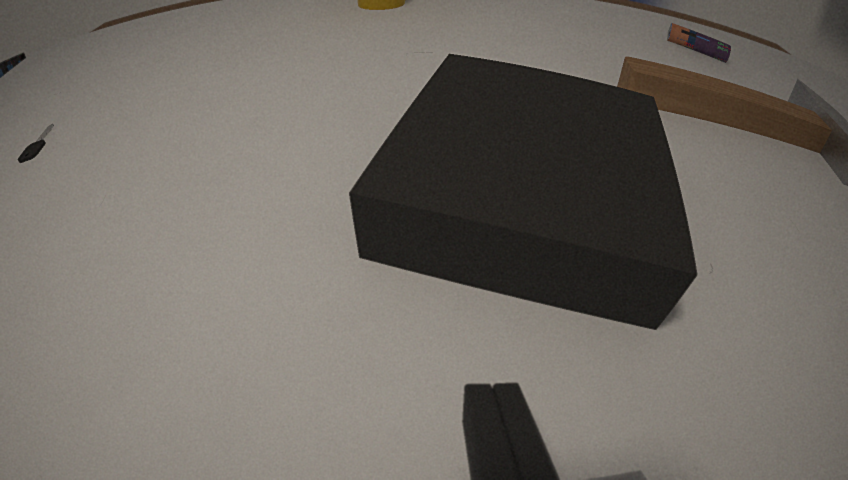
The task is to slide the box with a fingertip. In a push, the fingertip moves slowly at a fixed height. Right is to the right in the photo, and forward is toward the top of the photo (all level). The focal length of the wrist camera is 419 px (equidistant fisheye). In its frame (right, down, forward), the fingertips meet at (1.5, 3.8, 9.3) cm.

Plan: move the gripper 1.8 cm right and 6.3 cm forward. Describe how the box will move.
It slides along with almost no turn.

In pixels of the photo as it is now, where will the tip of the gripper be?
(525, 216)

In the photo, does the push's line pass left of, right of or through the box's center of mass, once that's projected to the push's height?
Through it

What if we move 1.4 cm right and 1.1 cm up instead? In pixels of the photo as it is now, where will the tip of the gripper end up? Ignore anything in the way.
(558, 380)

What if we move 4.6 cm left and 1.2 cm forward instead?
(303, 353)

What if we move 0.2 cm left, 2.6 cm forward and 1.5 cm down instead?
(469, 338)
